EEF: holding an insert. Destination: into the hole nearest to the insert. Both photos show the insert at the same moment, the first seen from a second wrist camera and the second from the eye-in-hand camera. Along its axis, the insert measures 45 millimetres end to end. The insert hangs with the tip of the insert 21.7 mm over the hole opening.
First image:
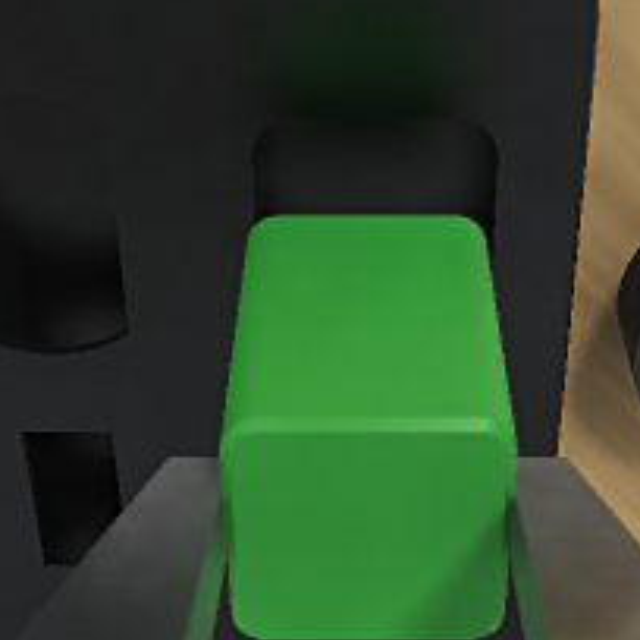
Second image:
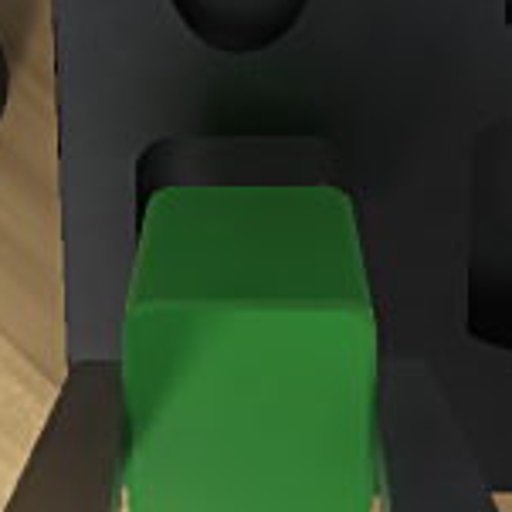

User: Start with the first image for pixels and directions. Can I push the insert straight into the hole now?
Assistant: Yes. It's lined up and straight, so guide it straight in.
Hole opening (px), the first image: (374,232)
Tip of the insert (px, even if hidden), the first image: (366,317)
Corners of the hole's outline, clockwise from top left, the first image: (249,118), (501,118), (488,335), (260,335)
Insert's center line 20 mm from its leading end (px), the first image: (367,404)
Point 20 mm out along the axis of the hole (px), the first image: (375,303)
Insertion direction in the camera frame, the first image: [0.00, -0.59, 0.80]
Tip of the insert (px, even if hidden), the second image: (249,280)
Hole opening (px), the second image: (242,238)
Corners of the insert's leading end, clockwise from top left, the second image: (152,191), (345,189), (344,368), (157,369)
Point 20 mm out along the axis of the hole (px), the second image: (242,283)
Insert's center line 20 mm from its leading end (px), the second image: (249,335)
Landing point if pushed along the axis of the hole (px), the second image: (249,231)
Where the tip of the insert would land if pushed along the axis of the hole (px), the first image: (366,238)
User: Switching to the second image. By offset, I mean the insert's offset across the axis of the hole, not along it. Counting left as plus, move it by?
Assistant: 1.1 mm
